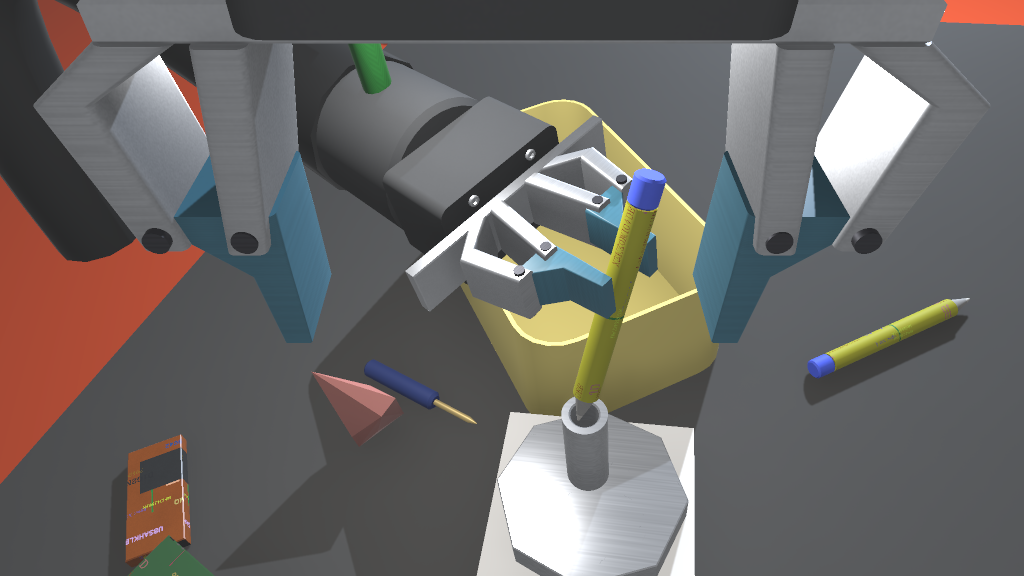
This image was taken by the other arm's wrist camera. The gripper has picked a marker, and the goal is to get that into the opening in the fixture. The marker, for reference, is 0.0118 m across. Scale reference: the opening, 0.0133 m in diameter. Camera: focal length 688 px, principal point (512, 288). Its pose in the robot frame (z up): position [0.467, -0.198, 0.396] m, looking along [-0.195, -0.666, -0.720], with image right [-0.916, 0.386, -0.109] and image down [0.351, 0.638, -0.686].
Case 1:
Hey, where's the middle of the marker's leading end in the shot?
(578, 419)

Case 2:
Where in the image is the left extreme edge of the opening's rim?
(570, 414)

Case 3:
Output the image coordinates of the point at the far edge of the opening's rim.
(583, 402)

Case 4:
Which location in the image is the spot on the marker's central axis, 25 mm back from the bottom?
(590, 378)

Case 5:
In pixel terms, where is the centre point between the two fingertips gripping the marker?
(631, 277)

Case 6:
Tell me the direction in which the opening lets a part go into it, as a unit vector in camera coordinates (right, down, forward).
[0.11, 0.69, 0.72]

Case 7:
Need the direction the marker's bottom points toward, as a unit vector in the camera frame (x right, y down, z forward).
[-0.16, 0.83, 0.54]

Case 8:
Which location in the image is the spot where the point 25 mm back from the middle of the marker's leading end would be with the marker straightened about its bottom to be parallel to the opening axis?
(576, 387)

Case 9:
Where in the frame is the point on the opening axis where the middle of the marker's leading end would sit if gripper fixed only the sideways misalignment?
(584, 410)

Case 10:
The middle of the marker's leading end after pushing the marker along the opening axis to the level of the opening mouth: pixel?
(578, 423)

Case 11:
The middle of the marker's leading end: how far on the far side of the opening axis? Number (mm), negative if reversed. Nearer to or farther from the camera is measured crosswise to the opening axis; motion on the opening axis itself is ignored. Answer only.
-5

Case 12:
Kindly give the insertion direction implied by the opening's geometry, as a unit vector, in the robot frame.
[0.00, 0.00, -1.00]

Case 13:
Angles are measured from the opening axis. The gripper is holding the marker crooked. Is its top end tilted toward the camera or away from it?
away

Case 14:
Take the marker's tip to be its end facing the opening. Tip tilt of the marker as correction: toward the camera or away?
As correction, the tip should be tilted 14° away from the camera.

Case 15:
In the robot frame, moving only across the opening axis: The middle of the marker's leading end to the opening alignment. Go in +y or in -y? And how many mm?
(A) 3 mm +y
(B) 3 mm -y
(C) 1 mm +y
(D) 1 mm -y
B

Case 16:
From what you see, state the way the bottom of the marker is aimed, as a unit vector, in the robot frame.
[0.34, 0.11, -0.94]

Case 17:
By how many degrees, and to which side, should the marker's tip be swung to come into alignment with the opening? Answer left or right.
15 degrees, right

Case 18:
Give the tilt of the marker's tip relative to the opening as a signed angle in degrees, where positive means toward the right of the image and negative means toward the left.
-15°
